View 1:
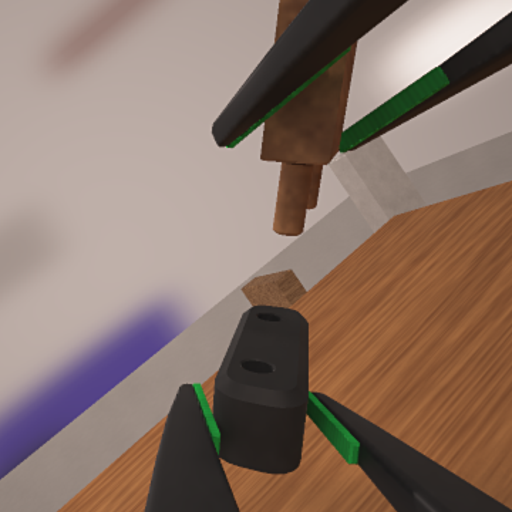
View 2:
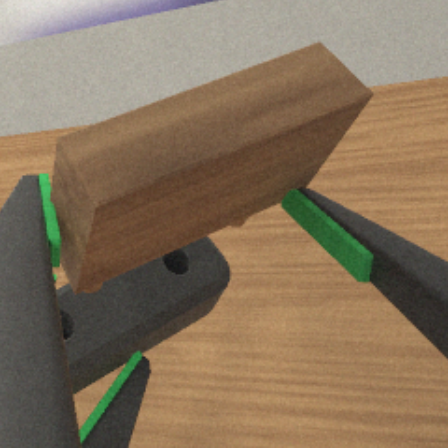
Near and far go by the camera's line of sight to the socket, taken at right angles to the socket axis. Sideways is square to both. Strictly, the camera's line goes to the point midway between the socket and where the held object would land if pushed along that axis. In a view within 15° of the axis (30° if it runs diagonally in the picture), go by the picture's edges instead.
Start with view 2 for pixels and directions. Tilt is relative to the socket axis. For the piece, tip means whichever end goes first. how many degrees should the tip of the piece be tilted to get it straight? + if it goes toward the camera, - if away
+5°
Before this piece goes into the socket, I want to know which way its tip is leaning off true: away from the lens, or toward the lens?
Away from the lens
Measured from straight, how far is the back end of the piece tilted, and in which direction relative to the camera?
5°, toward the camera
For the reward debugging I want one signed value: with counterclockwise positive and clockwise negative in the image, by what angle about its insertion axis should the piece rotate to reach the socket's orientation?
4°
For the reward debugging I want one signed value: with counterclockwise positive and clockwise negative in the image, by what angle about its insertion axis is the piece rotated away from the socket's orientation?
-4°
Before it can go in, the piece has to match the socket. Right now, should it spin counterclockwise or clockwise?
counterclockwise
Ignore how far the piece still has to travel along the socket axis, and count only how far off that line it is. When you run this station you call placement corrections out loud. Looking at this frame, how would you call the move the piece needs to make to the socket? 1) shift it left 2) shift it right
1
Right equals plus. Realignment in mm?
-4 mm
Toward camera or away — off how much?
2 mm toward the camera.
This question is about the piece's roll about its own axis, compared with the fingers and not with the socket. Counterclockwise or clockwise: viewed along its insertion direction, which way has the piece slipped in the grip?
It has slipped counterclockwise in the grip.
